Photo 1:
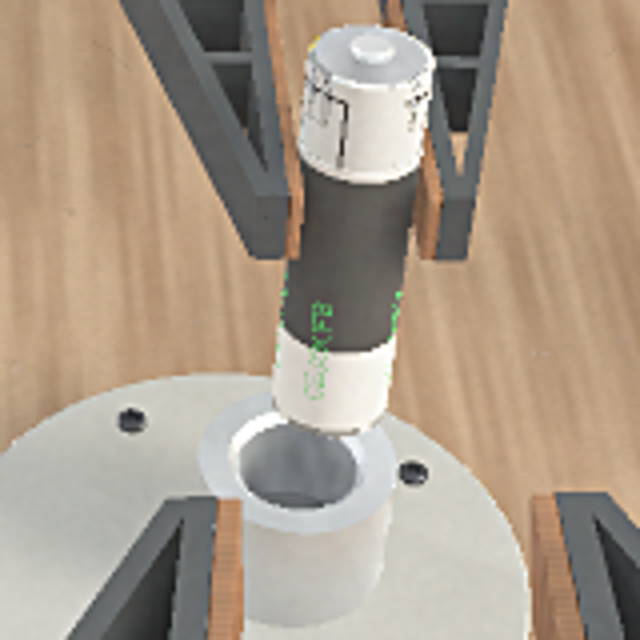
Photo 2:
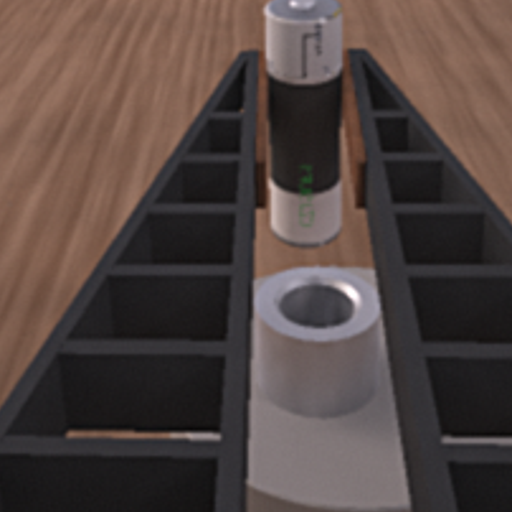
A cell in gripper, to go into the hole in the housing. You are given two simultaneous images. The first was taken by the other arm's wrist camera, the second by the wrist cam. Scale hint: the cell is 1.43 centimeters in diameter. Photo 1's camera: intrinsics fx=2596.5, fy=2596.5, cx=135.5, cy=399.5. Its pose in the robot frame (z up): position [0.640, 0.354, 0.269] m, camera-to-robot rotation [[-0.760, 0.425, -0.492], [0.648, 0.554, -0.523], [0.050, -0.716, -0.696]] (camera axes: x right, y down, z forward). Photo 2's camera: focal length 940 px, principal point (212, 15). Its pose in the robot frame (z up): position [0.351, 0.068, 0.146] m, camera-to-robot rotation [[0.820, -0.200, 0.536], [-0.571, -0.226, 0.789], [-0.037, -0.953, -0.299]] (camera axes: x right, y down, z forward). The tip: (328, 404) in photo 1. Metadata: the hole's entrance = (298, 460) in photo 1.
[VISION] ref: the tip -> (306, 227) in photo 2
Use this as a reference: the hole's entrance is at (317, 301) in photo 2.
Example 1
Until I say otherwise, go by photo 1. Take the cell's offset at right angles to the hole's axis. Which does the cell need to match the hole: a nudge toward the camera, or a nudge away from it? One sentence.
It needs a nudge away from the camera.
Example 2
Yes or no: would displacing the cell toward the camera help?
No
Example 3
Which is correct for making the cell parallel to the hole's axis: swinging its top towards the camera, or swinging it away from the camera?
towards
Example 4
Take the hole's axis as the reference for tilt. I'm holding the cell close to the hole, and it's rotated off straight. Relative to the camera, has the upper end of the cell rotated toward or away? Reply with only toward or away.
away
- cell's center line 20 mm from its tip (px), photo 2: (305, 144)
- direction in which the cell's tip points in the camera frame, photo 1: [-0.05, 0.79, 0.61]
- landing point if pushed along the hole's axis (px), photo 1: (316, 484)
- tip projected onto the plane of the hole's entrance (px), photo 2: (306, 288)
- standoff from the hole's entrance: 15 mm
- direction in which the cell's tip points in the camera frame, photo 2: [0.05, 0.91, 0.41]
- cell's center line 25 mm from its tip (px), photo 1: (348, 237)
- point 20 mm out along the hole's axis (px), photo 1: (313, 347)
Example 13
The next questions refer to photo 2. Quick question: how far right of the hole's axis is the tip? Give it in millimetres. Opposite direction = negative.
-2
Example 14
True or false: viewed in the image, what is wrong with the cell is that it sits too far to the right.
False
